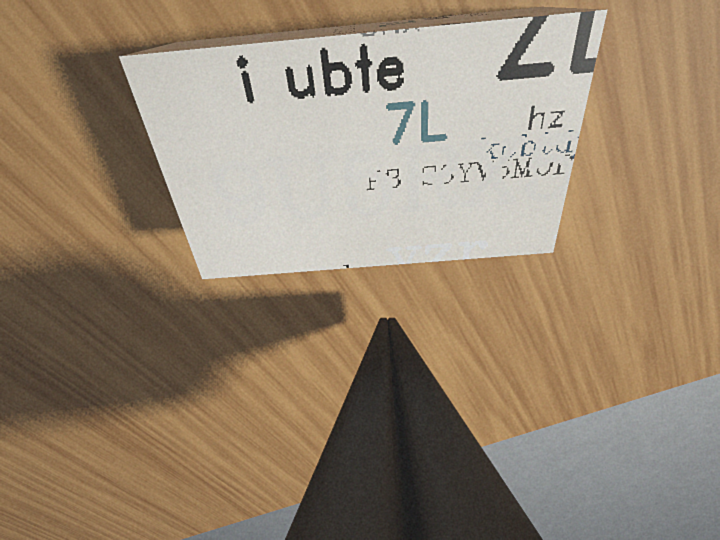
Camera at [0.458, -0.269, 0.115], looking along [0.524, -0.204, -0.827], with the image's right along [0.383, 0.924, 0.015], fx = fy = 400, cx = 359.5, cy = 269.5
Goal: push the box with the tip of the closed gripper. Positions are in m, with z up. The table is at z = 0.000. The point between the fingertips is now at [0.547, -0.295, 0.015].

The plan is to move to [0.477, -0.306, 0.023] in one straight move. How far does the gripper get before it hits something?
About 0.031 m

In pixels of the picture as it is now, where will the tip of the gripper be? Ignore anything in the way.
[240, 162]
